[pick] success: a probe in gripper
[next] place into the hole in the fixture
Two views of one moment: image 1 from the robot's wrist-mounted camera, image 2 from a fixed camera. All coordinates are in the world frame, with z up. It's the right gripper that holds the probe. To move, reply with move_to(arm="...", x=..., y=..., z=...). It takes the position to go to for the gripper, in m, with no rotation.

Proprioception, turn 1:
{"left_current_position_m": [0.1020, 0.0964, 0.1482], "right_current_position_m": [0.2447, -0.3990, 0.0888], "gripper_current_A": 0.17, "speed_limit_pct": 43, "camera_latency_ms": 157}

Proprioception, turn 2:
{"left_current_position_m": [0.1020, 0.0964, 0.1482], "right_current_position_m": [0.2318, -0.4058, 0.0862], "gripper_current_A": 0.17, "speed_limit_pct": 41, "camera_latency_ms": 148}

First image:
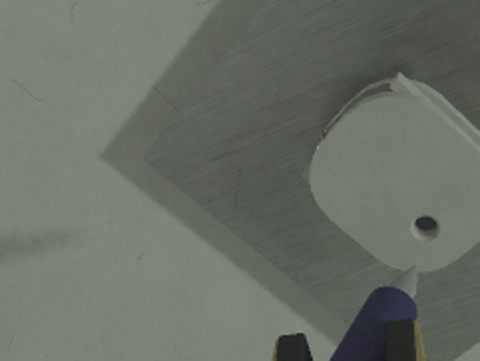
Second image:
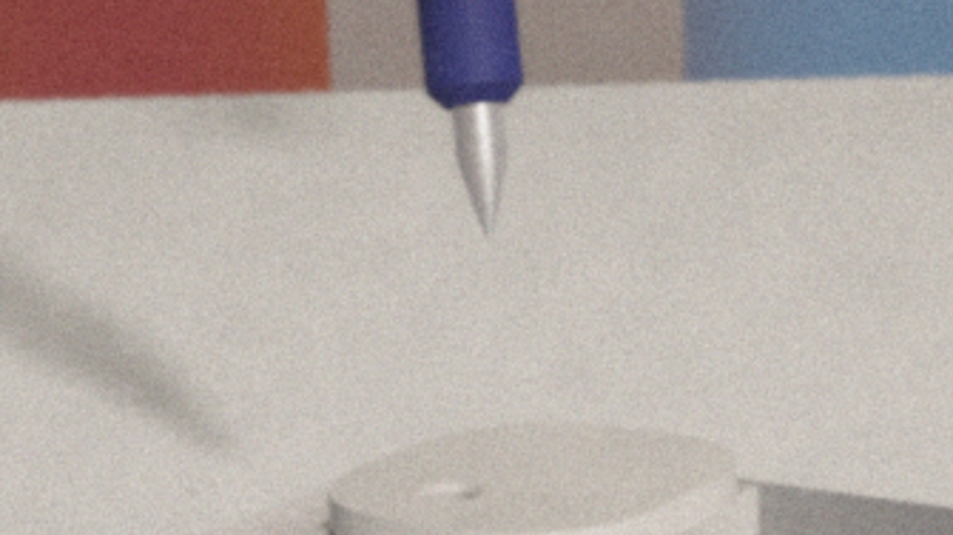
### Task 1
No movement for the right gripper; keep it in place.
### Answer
move_to(arm="right", x=0.2318, y=-0.4058, z=0.0862)
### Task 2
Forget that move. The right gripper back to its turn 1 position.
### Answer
move_to(arm="right", x=0.2447, y=-0.3990, z=0.0888)
